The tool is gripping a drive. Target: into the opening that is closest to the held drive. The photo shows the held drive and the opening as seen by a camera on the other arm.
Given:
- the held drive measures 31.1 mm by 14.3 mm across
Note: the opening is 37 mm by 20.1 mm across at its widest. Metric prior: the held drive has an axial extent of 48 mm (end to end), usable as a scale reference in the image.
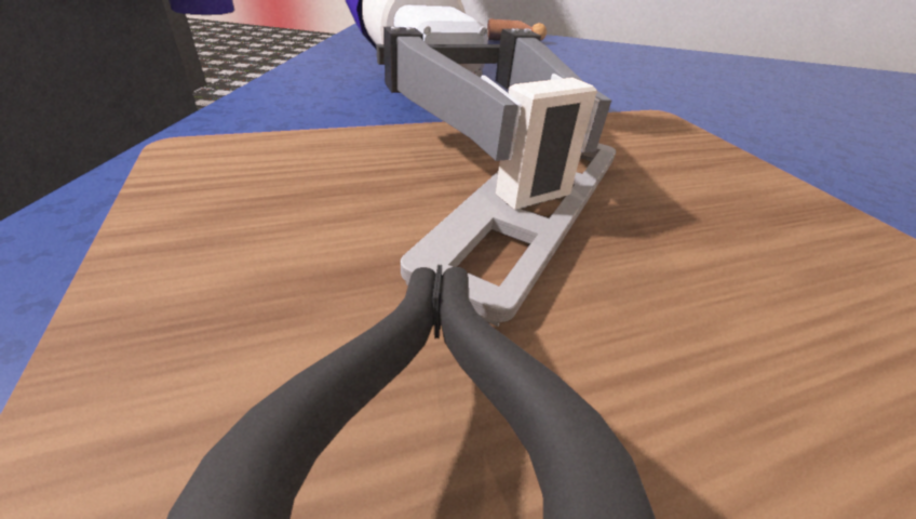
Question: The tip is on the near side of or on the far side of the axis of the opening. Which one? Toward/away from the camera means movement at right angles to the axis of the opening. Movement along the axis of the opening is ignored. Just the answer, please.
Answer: near side
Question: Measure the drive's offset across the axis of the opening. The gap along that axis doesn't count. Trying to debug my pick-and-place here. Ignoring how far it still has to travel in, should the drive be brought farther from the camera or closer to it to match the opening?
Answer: Farther
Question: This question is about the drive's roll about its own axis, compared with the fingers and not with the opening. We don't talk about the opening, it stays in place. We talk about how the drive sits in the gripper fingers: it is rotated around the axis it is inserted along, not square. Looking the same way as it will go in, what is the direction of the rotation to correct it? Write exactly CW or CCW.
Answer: CW
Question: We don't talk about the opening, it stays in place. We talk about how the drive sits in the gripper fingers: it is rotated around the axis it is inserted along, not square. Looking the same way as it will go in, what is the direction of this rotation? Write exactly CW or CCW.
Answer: CCW
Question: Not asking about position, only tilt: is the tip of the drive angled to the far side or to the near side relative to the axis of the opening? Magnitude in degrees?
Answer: 0°
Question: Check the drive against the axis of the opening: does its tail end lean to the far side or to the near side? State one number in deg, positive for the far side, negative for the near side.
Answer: 0
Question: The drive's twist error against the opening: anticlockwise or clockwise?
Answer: The twist error is clockwise.
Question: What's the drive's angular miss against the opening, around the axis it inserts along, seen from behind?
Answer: 31 degrees clockwise
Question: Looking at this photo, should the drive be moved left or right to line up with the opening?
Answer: It should be moved right.
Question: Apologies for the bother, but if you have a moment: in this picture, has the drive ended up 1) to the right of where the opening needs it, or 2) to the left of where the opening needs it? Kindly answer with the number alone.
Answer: 2
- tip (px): [533, 196]
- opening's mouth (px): [542, 193]
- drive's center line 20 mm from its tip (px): [541, 154]
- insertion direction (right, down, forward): [-0.07, 0.77, 0.63]
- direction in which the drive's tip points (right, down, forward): [-0.05, 0.78, 0.63]
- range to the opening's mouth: 19.4 cm
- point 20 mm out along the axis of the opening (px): [551, 152]
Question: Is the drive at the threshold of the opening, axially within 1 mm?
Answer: yes
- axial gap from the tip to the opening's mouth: 0.4 mm
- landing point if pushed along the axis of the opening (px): [532, 197]
